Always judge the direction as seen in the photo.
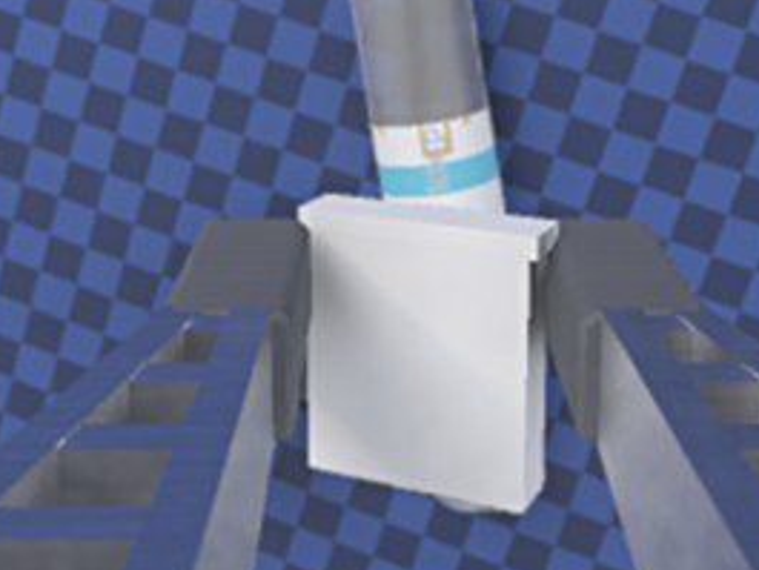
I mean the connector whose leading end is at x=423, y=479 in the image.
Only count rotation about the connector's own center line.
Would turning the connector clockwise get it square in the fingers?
No
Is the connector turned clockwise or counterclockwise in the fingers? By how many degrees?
Clockwise, 25 deg
